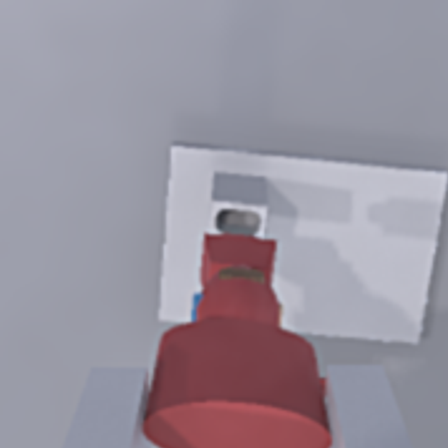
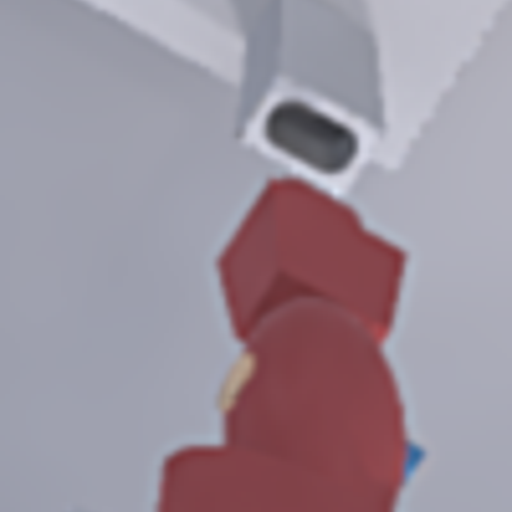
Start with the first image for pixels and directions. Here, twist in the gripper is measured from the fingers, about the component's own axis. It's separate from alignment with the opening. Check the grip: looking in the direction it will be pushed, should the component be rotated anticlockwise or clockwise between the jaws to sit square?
It should be rotated anticlockwise between the jaws.
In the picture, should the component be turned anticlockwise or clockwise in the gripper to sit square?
anticlockwise
